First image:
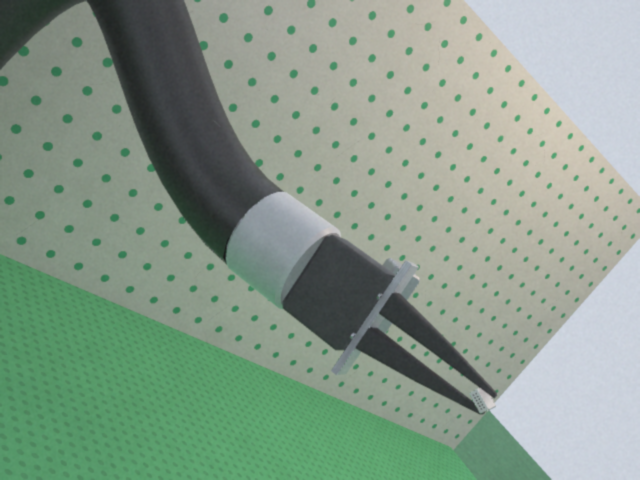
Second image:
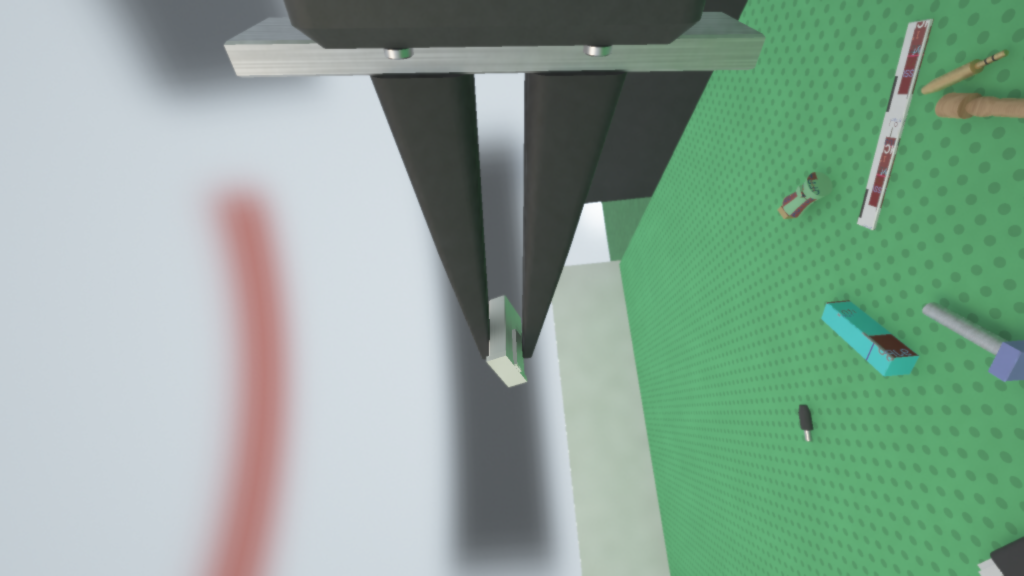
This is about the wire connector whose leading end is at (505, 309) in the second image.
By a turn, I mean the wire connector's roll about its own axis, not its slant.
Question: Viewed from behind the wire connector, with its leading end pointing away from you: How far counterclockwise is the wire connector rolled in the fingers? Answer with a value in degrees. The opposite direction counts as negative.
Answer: 25

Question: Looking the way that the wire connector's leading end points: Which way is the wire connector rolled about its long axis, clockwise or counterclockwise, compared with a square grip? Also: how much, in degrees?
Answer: Counterclockwise, 25 deg

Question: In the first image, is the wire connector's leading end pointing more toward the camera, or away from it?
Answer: Toward

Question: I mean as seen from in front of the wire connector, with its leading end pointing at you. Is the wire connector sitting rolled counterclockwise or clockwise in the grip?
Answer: Clockwise
